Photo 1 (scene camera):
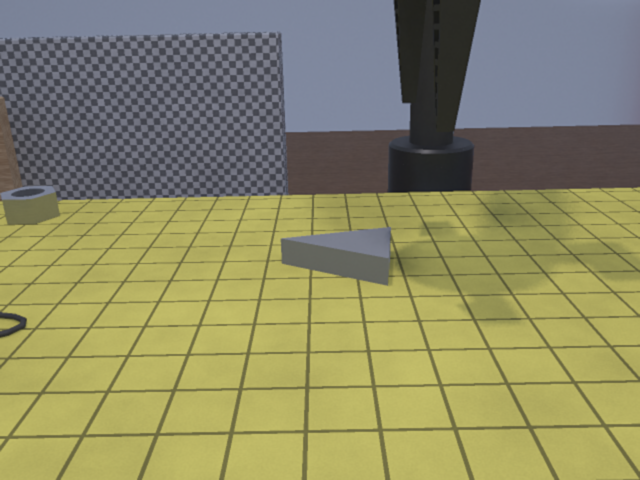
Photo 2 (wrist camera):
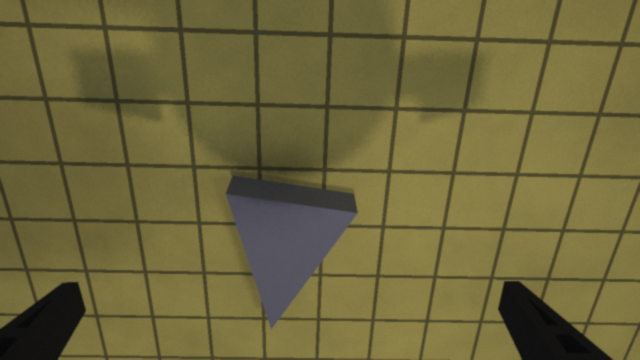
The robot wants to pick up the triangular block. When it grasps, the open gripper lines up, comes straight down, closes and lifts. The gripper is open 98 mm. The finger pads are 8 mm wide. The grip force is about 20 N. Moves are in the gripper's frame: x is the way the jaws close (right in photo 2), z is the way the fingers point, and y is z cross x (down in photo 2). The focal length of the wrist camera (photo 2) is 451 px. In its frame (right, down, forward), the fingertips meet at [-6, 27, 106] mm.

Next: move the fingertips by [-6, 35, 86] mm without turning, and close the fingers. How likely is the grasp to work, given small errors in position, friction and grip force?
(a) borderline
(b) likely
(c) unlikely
b
